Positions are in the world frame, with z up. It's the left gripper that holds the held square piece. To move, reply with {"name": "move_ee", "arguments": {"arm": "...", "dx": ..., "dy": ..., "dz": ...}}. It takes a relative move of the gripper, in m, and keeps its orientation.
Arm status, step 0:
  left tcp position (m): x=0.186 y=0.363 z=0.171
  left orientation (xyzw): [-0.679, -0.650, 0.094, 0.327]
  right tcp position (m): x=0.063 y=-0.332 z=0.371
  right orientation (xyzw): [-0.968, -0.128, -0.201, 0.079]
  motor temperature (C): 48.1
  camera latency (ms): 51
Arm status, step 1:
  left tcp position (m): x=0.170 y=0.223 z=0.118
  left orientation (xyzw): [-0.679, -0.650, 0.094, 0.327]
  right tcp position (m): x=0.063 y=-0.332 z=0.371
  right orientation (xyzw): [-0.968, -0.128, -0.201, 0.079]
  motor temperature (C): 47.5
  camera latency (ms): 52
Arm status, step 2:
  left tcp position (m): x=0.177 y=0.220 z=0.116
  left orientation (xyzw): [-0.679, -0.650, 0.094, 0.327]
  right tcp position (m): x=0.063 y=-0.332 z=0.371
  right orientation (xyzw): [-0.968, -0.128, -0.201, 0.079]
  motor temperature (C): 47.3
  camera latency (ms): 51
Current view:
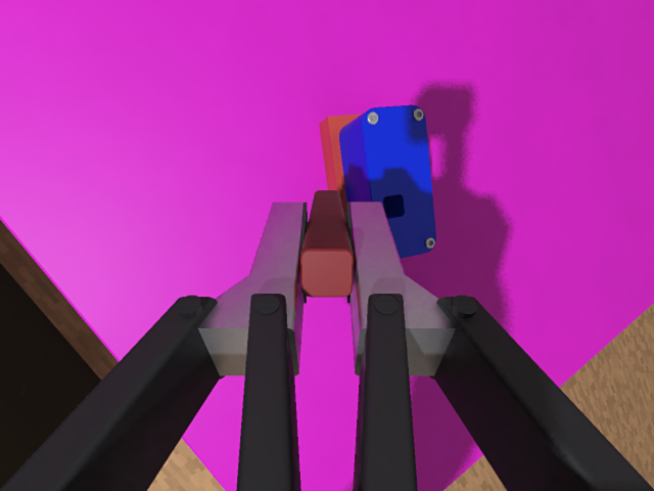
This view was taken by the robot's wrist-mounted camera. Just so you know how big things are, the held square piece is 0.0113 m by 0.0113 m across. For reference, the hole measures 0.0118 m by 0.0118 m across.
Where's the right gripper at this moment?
x=0.063 y=-0.332 z=0.371
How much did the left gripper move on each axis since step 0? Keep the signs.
x=-0.009 y=-0.143 z=-0.055
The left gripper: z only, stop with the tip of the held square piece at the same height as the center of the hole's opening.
{"name": "move_ee", "arguments": {"arm": "left", "dx": 0.000, "dy": 0.000, "dz": -0.015}}
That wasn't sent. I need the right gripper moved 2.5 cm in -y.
{"name": "move_ee", "arguments": {"arm": "right", "dx": 0.000, "dy": -0.025, "dz": 0.000}}
